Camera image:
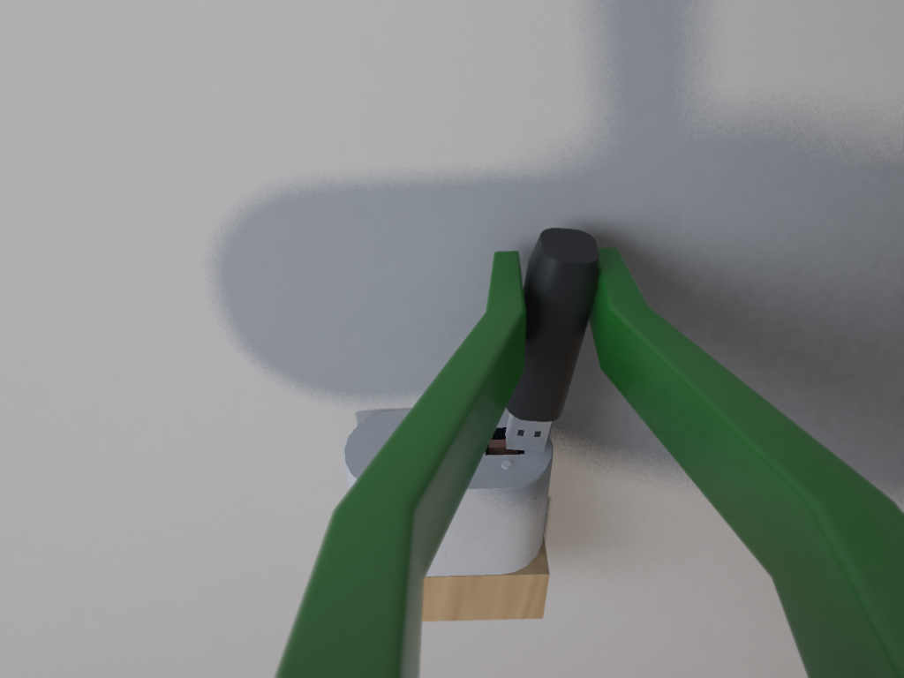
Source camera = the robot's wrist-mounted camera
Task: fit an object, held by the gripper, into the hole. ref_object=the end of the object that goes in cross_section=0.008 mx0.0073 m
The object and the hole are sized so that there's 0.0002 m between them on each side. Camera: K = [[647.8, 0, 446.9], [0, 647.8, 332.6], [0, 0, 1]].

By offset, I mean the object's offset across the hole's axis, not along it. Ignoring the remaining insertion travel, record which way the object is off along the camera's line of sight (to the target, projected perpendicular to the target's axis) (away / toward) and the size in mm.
Away, 0.8 mm
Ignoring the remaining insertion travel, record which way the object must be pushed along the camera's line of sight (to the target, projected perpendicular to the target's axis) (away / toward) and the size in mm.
Toward, 0.8 mm
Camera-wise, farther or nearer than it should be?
Farther
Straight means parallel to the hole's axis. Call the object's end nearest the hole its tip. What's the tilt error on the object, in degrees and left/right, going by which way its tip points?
5.9° left
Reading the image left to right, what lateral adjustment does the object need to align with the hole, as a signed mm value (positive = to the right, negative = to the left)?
-4.3 mm
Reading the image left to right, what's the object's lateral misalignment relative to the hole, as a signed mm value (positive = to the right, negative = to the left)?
+4.3 mm
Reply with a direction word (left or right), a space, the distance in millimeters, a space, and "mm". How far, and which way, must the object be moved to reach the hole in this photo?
left 4.3 mm
